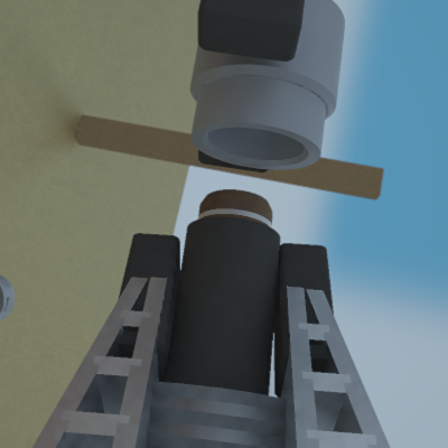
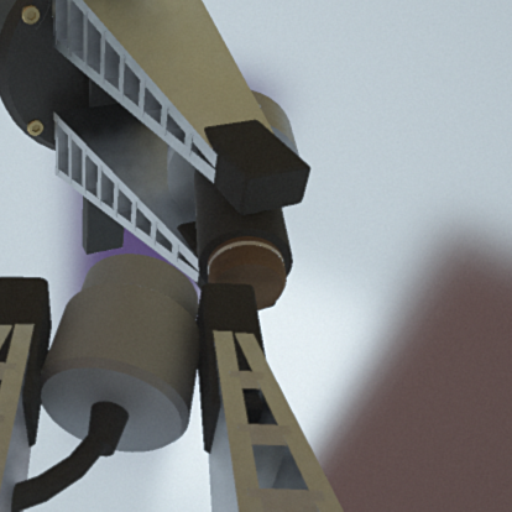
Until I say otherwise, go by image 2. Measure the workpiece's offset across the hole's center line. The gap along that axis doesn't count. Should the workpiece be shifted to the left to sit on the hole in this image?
Yes

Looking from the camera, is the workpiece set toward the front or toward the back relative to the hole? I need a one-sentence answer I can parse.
It is set toward the front.

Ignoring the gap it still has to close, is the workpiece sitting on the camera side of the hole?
Yes

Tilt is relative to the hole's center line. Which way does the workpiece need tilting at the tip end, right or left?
Left

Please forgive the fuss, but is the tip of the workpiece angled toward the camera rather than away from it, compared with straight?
Yes
